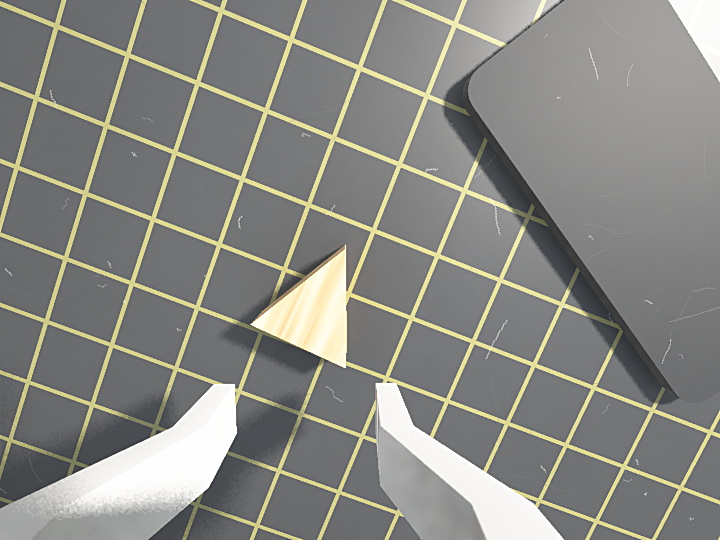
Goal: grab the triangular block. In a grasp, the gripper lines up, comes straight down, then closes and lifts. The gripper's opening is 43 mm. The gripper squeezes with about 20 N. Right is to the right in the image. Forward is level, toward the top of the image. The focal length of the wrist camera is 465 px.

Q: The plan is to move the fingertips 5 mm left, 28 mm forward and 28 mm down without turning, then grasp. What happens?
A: It's held firmly, and lifts cleanly.

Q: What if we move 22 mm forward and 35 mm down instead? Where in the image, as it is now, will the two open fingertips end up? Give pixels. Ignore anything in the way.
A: (257, 312) and (371, 311)

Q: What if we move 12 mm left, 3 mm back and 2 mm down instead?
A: (196, 415) and (335, 414)

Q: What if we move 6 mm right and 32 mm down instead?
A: (274, 371) and (388, 371)

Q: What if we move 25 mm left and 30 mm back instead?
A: (158, 500) and (295, 499)

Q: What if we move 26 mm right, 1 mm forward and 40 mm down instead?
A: (328, 361) and (437, 360)

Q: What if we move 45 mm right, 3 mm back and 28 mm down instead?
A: (377, 384) and (493, 383)
